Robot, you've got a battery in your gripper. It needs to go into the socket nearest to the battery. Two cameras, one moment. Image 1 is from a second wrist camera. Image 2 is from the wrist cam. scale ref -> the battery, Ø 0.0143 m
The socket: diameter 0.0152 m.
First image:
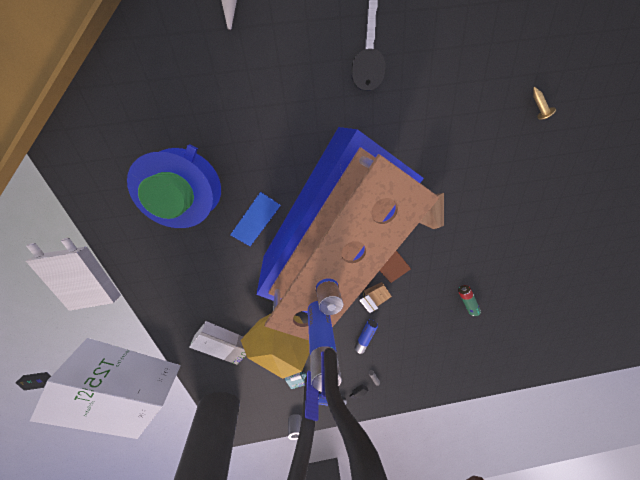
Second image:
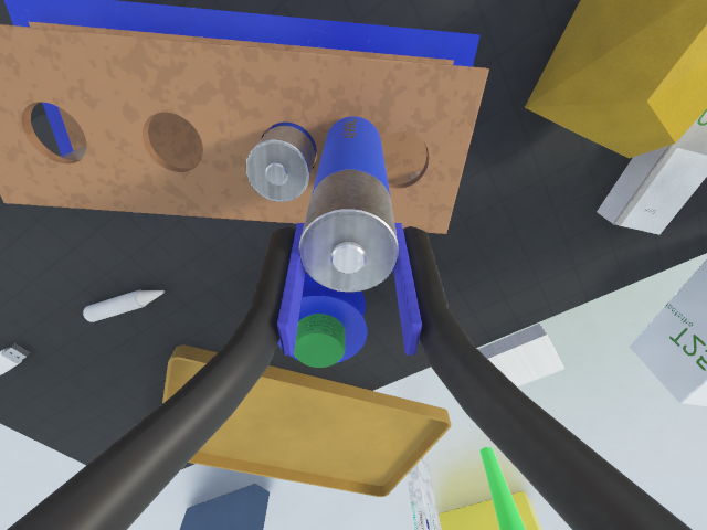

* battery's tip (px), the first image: (318, 308)
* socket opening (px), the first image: (303, 319)
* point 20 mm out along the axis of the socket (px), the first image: (305, 344)
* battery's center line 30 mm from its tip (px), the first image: (322, 346)
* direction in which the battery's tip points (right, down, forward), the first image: [-0.09, -0.42, 0.90]
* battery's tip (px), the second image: (353, 145)
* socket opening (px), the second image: (400, 161)
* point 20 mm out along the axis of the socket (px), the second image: (411, 188)
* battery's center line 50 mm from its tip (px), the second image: (348, 255)
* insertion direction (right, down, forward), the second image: [0.00, -0.55, 0.84]
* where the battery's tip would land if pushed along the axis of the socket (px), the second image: (353, 144)
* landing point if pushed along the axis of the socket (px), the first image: (318, 307)
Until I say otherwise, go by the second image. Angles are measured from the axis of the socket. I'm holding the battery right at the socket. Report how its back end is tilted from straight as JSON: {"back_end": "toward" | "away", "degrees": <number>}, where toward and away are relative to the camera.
{"back_end": "away", "degrees": 2}
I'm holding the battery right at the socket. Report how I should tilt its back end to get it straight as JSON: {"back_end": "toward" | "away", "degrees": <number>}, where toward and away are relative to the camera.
{"back_end": "toward", "degrees": 2}
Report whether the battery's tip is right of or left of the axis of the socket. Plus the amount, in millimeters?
left, 10.9 mm
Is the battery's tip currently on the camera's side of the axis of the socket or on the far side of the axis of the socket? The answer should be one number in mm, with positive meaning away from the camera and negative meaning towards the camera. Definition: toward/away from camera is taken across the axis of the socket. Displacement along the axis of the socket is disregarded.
-7.7
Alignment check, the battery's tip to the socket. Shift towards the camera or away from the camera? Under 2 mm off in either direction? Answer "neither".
away
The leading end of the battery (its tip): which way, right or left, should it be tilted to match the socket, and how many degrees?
Left, 2°
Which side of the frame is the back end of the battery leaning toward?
Left
